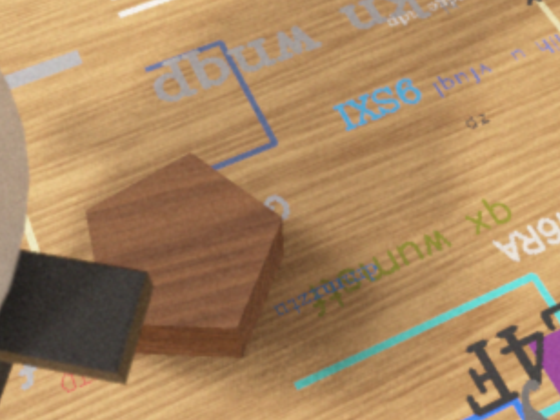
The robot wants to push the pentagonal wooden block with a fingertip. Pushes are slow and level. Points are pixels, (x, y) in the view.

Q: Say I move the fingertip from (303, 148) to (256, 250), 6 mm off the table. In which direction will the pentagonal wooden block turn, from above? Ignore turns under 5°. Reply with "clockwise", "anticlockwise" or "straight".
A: clockwise
